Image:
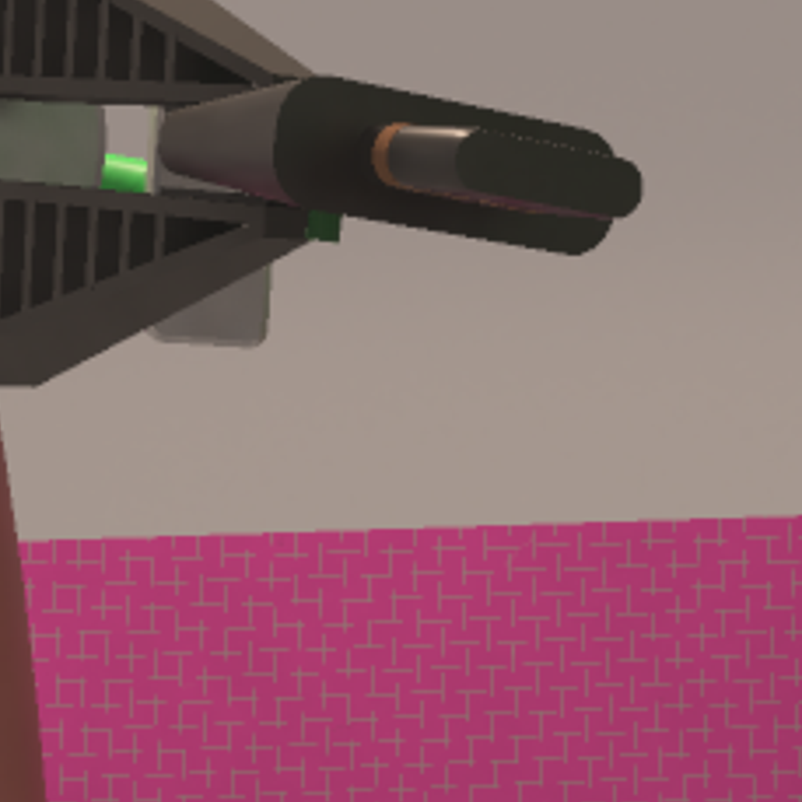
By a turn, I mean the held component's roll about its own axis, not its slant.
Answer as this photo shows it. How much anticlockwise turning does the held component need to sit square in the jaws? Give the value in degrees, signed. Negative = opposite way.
5

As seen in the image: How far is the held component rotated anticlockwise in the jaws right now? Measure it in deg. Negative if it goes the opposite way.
-5
